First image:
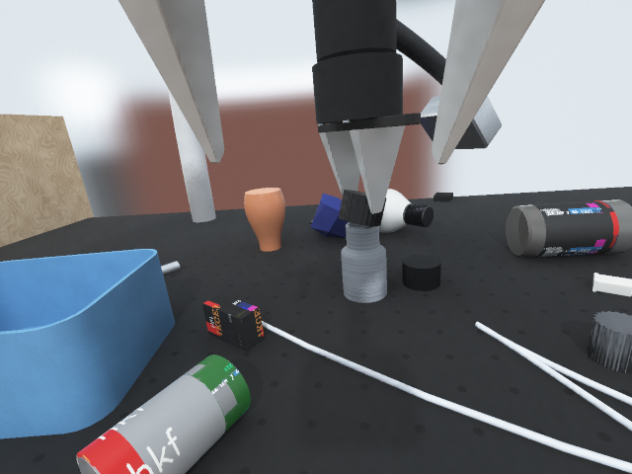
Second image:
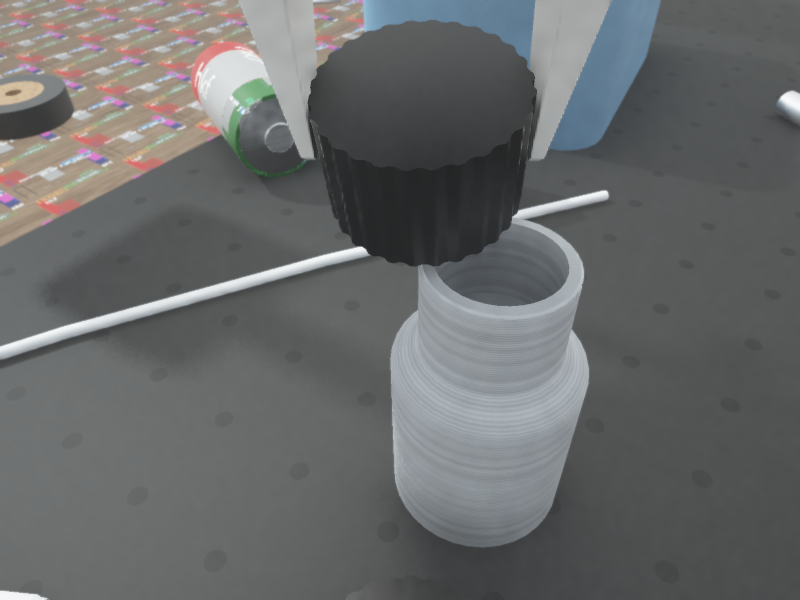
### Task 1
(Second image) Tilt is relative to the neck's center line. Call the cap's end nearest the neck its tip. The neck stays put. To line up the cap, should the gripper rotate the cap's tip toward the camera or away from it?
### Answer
Rotate the tip 15° toward the camera.
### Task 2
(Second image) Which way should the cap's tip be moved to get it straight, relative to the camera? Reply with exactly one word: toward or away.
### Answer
toward
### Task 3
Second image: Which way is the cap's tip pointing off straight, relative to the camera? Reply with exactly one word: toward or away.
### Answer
away
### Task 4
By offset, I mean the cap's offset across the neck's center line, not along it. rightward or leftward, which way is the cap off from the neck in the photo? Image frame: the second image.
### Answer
leftward
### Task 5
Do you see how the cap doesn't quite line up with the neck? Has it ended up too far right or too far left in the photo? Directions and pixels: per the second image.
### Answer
It's ended up too far left.
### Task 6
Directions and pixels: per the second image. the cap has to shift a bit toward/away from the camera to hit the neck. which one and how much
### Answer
toward, 9.1 mm
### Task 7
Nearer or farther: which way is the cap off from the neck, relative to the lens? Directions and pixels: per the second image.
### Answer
Farther
